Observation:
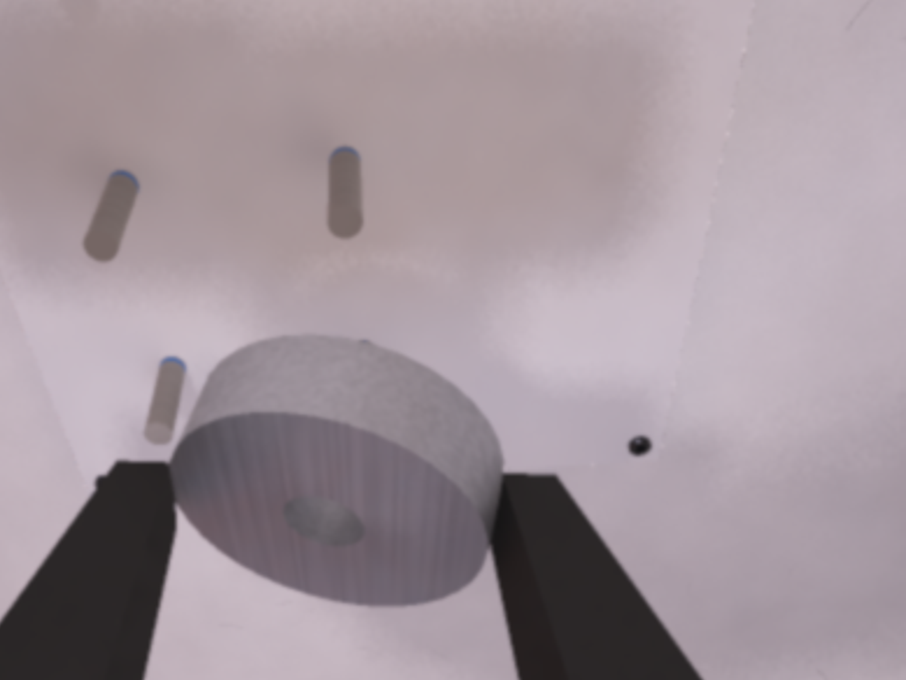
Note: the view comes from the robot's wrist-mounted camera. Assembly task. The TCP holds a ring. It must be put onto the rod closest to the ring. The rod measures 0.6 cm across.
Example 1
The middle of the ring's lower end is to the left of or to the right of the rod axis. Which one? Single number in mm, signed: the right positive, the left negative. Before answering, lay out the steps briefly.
Leading end at x=347, y=447, rod at x=345, y=222
Gap along the axis ≈ 53.8 mm
Pushed straight on, it lands at x=346, y=240
Its miss has a component of 0.8 px to the right
Scale that way ≈ 5.91 px/mm
Offset = 0.8 / 5.91 = 0.1 mm
Answer: 0.1

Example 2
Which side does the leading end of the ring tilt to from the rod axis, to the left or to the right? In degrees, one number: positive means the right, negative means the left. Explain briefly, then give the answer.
Leading end at x=347, y=447
10 mm back along its center line: x=327, y=509
If it were straight, that would be at x=348, y=501
The difference has a component of 20.9 px to the left
At about 8.18 px/mm, that's 20.9 / 8.18 = 2.6 mm
Its rear end leans asin(2.6 / 10) = 15° that way, so its leading end points to the right
Answer: 15

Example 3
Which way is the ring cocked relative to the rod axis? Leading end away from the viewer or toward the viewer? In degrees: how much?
Toward, 11 degrees

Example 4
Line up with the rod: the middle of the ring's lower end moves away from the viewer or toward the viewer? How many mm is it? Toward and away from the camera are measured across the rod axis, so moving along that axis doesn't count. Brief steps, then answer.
Leading end at x=347, y=447, rod at x=345, y=222
Gap along the axis ≈ 53.8 mm
Pushed straight on, it lands at x=346, y=240
Its miss has a component of 18.4 px away from the viewer
Scale that way ≈ 5.48 px/mm
Offset = 18.4 / 5.48 = 3.4 mm
Answer: Toward, 3.4 mm
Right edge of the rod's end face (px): x=363, y=222
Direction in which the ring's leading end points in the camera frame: [0.27, -0.81, 0.52]
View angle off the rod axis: 27 degrees
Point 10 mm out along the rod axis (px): x=345, y=252
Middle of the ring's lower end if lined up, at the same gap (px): x=346, y=427
